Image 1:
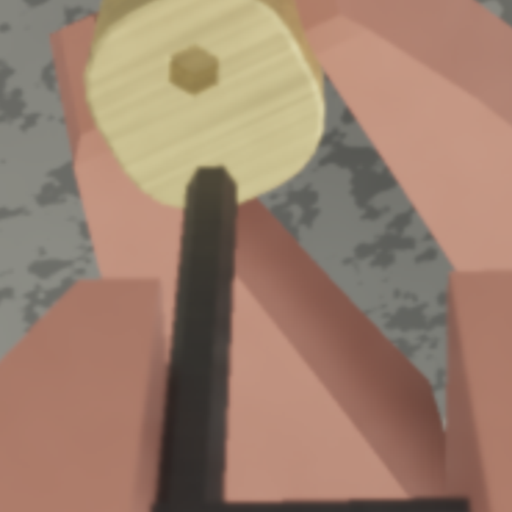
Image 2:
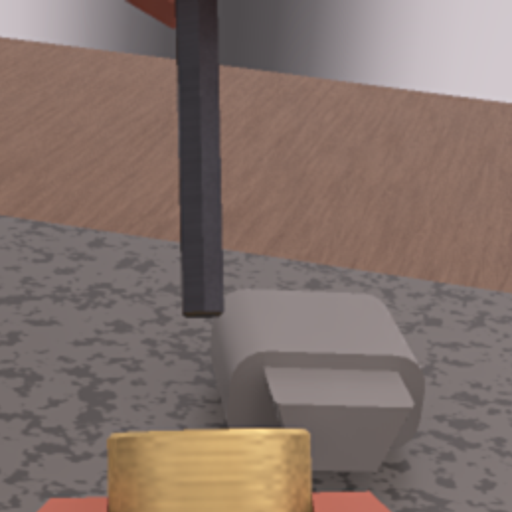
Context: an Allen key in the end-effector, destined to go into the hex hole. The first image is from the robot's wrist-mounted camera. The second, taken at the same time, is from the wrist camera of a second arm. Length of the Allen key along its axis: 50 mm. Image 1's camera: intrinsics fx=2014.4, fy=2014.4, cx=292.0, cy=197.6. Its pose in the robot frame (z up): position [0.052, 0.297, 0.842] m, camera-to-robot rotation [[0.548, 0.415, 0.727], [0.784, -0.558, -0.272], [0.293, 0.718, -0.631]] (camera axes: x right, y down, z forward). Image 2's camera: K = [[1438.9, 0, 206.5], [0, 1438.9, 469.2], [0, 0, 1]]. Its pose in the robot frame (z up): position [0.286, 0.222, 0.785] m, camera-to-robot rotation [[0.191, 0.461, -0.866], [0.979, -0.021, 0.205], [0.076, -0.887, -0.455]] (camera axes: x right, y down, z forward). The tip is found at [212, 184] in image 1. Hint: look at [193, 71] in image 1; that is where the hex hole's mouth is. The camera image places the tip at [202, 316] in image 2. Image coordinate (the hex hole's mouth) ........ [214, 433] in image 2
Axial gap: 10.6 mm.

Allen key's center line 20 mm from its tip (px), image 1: [203, 306]
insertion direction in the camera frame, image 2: [0.02, 1.00, 0.00]

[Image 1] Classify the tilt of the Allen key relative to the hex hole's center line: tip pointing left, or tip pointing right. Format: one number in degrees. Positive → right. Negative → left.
0
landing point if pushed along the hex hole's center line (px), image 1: [215, 130]

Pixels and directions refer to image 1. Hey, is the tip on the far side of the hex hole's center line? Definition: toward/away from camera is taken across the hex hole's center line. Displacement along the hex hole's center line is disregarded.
yes
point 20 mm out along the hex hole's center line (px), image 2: [209, 223]
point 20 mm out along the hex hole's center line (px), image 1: [183, 174]
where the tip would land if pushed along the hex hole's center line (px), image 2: [205, 431]
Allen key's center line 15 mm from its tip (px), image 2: [199, 152]
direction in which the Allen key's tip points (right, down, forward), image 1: [0.00, -0.44, 0.90]

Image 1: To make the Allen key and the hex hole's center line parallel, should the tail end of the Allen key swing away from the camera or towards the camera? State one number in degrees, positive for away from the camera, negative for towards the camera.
0
